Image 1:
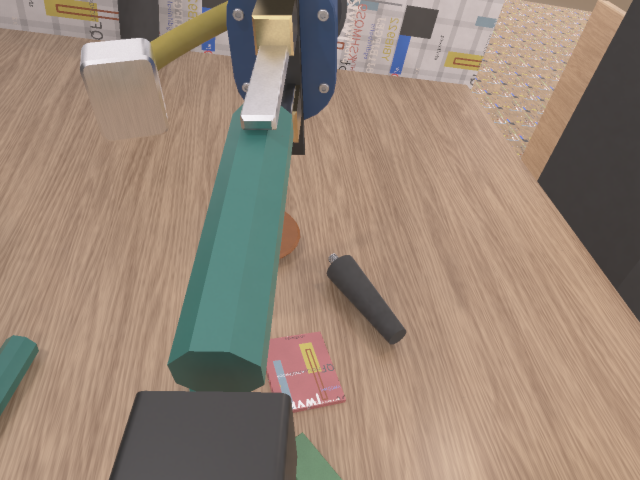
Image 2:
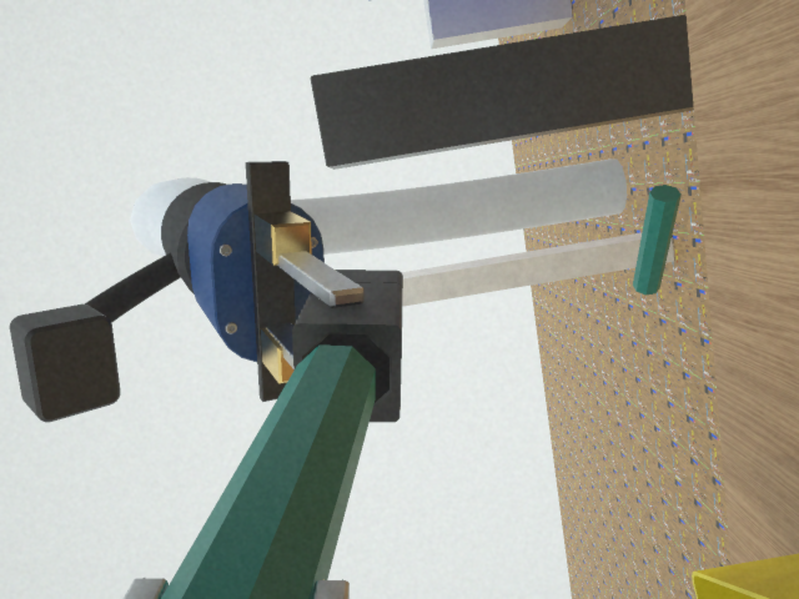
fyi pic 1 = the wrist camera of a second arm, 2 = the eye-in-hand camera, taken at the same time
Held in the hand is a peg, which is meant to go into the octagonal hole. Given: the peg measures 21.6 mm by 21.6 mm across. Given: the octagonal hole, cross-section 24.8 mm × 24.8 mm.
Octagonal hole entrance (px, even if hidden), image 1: [223, 428]
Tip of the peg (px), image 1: [217, 375]
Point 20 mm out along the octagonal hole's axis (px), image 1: [236, 352]
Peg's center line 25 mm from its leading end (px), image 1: [232, 290]
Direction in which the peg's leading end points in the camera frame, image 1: [-0.02, 0.74, -0.67]
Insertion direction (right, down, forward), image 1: [-0.01, 0.69, -0.72]
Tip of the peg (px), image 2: [336, 381]
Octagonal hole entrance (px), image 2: [347, 374]
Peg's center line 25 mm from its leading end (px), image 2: [318, 426]
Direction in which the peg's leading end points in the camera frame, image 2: [0.06, -0.32, 0.95]
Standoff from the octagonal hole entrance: 12 mm
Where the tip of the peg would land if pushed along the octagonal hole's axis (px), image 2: [340, 364]
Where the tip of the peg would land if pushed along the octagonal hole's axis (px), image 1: [207, 424]
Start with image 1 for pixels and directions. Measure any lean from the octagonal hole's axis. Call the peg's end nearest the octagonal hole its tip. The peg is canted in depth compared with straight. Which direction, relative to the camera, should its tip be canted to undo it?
Toward the camera
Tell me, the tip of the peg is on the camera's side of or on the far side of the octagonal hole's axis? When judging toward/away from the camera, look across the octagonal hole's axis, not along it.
Camera's side
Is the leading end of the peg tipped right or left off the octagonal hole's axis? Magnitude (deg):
1° right
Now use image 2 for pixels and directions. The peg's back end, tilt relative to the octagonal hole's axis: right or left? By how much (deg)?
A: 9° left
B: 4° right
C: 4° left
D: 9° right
C
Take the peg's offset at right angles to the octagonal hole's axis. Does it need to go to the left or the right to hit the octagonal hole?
right
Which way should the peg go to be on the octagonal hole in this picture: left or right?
right
